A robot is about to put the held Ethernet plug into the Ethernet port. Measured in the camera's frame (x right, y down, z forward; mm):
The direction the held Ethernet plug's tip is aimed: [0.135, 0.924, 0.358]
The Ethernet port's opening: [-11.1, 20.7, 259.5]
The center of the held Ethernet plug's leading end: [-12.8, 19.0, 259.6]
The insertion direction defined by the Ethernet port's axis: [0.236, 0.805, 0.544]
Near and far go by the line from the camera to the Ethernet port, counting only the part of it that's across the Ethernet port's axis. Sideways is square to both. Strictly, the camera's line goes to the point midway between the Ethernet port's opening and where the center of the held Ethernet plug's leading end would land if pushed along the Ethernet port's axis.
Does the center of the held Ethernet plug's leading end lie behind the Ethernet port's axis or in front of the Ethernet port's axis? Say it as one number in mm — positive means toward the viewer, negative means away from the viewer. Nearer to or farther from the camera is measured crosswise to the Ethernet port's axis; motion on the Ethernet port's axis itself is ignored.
-1.3
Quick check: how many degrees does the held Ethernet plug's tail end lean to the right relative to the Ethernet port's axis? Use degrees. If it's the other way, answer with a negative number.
+8
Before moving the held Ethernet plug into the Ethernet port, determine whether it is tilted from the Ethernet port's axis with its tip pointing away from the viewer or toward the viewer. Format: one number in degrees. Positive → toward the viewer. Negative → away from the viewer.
+11
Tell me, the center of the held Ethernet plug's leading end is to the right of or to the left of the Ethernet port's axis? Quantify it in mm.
1.0 mm left
